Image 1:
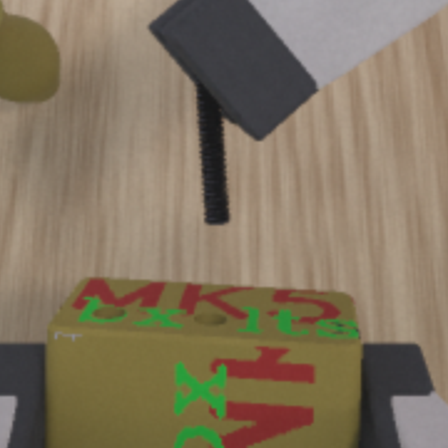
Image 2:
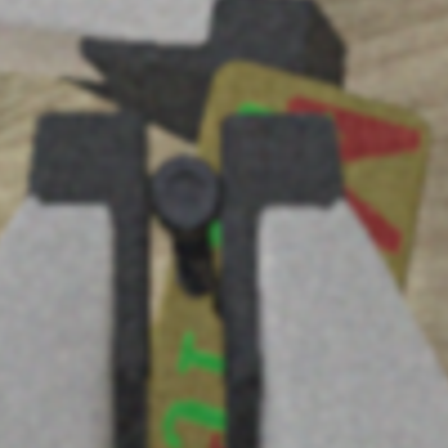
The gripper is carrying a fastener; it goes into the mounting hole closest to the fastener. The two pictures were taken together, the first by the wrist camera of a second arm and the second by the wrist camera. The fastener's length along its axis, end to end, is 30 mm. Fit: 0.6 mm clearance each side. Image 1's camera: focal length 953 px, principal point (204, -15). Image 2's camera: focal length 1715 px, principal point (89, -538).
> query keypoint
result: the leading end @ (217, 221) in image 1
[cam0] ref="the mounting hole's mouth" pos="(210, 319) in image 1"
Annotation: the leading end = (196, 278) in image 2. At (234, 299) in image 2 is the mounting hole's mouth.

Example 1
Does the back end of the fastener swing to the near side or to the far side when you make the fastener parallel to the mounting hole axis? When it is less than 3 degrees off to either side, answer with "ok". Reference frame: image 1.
ok
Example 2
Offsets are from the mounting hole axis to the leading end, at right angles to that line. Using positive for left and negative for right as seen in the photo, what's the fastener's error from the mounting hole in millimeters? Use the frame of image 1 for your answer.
-1 mm
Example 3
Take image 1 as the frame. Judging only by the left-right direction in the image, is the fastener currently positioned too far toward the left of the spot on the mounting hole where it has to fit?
No
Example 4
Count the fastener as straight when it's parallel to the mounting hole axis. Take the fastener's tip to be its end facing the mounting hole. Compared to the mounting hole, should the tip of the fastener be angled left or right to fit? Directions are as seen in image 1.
Left.
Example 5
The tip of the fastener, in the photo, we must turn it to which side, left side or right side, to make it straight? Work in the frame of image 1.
left
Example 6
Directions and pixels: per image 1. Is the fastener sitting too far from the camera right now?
No
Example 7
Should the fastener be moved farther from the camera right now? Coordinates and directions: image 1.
Yes
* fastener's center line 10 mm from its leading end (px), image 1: (212, 154)
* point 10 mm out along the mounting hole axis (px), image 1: (212, 252)
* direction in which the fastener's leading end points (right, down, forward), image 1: [0.07, 1.00, 0.04]
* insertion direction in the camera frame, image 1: [-0.03, 1.00, 0.01]
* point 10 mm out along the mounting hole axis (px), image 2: (234, 287)
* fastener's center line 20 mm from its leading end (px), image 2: (189, 223)
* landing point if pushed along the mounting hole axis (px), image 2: (199, 298)
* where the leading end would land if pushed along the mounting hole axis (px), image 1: (214, 328)
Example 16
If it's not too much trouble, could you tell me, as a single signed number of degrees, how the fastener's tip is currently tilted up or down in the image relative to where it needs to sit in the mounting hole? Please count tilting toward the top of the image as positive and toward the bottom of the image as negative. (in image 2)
-6°
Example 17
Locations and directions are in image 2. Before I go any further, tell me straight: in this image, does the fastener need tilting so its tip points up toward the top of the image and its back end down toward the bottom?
Yes
